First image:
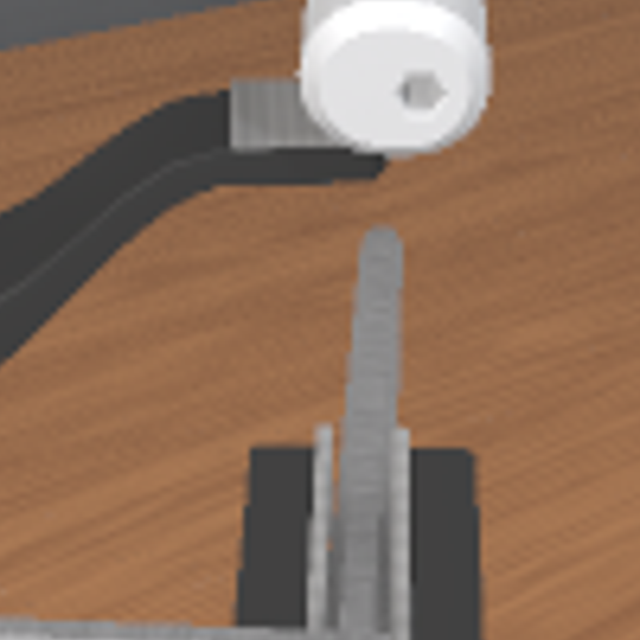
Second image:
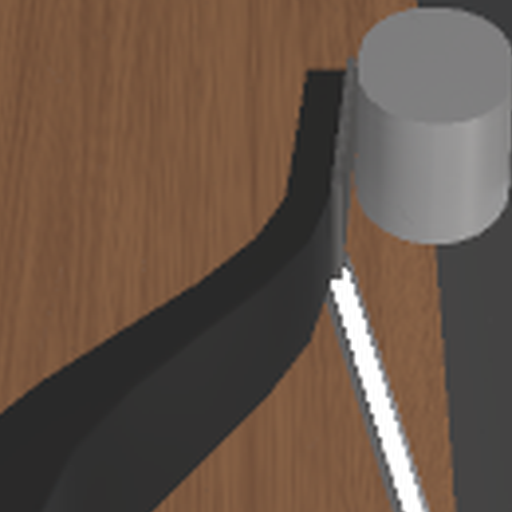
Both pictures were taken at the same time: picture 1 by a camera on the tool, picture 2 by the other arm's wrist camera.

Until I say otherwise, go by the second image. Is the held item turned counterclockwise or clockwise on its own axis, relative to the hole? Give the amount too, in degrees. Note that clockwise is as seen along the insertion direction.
Unclear from this view: somewhere between 19° clockwise and 16° counterclockwise. I'd look again from closer, or from another side.
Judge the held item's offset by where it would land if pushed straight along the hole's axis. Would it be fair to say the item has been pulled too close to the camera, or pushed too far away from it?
pulled
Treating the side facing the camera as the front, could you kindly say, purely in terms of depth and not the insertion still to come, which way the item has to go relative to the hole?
Toward the back
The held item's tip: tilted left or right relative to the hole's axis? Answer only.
Left
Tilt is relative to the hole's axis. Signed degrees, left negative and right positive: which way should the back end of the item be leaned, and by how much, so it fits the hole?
-16°
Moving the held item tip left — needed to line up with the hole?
No
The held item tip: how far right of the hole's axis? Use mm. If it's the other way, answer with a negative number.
-11
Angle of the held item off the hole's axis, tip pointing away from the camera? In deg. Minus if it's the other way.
2
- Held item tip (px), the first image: (381, 244)
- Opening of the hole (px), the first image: (420, 96)
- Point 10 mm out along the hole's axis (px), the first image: (421, 151)
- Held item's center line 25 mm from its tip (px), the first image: (375, 339)
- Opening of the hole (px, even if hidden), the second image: (426, 172)
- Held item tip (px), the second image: (331, 261)
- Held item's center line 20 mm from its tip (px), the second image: (377, 406)
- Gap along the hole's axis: 9 mm
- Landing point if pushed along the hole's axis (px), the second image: (333, 191)
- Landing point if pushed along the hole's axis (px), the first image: (383, 189)
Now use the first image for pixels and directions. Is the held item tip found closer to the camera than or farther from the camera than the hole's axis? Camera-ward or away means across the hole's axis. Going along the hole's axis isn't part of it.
Farther
